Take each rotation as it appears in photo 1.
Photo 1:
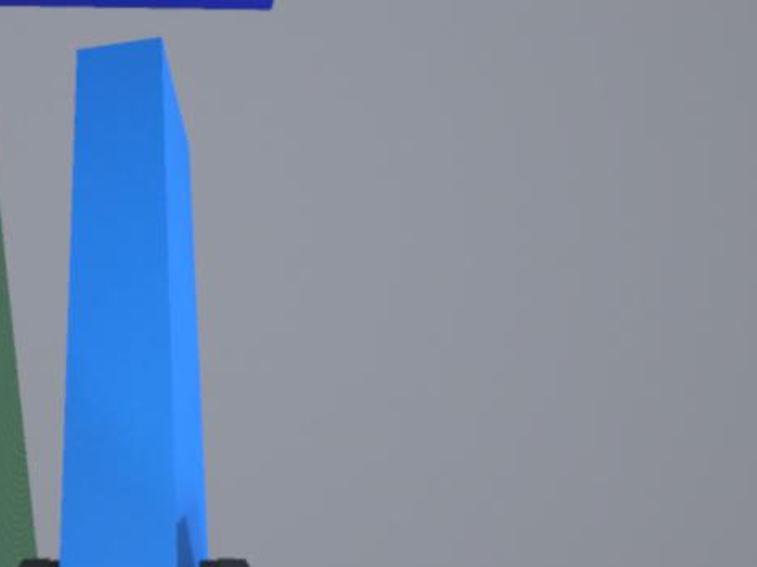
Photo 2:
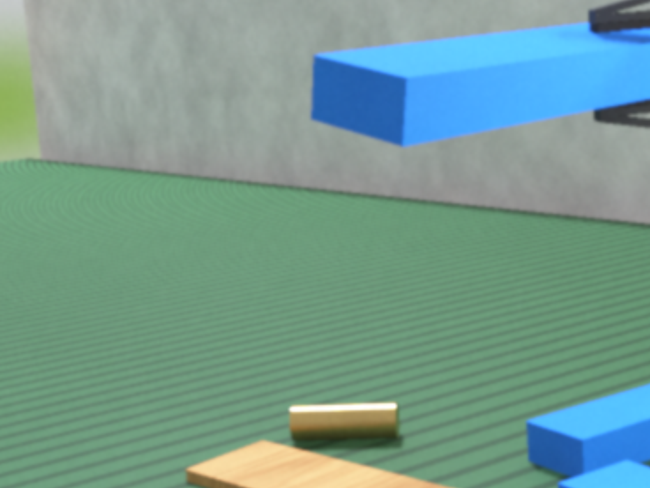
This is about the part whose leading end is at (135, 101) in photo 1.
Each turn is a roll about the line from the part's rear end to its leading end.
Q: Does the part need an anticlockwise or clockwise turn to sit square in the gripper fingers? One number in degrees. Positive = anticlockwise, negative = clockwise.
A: -11
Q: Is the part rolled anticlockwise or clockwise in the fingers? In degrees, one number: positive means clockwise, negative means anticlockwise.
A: -11
